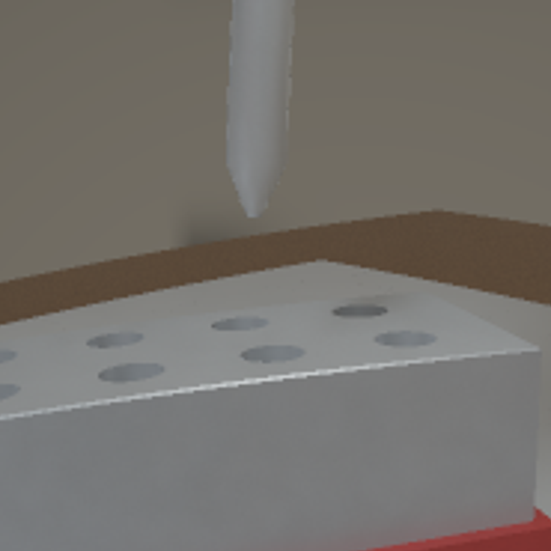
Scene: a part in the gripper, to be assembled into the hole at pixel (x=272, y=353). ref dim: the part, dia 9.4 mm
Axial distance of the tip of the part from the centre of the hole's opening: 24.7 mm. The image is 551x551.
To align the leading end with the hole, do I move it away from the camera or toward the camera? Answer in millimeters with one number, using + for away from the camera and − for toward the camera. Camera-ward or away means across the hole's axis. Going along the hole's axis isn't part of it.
8.7
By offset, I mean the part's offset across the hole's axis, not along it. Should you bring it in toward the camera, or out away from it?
Out away from it
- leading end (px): (254, 216)
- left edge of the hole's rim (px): (239, 355)
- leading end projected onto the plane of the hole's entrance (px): (262, 368)
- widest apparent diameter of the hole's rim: 66 px
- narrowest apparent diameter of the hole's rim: 17 px
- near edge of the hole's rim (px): (273, 362)
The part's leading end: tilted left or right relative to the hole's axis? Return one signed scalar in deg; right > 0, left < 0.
-4.6
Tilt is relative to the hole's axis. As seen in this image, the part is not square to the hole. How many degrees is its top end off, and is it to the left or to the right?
4.6 degrees, to the right
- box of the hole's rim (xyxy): [239, 345, 305, 362]
